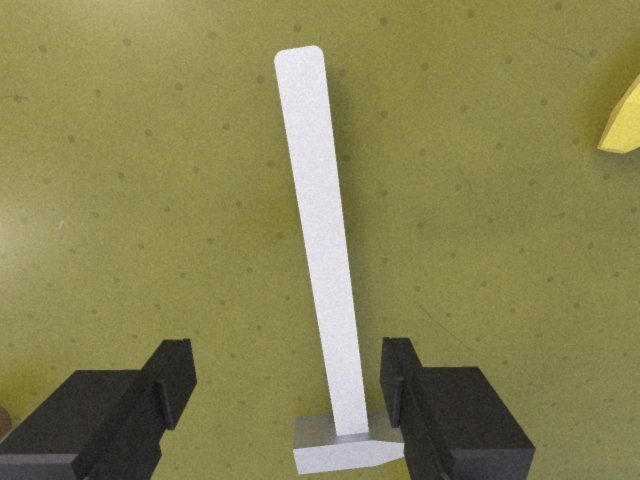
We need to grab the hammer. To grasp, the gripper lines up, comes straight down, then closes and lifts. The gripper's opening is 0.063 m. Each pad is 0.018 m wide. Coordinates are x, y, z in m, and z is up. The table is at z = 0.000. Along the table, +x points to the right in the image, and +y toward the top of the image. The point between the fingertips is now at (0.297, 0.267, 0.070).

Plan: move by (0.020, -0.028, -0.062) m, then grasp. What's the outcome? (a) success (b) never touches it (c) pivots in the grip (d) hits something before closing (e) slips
a
